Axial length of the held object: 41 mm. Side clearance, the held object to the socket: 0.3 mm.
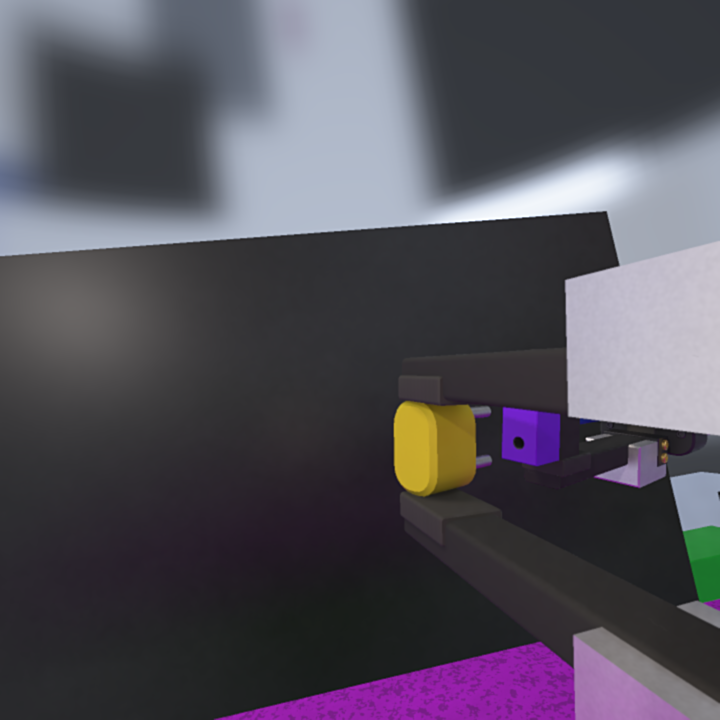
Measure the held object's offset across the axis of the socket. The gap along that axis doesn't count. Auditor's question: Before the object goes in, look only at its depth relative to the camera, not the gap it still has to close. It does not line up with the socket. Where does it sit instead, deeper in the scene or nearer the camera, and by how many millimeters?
Nearer the camera, 3.5 mm
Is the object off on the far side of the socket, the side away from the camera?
No
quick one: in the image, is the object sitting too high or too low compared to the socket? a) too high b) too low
b
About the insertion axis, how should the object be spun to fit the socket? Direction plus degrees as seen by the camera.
CW 2.8°
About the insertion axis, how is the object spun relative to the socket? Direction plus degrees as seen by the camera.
CCW 2.8°
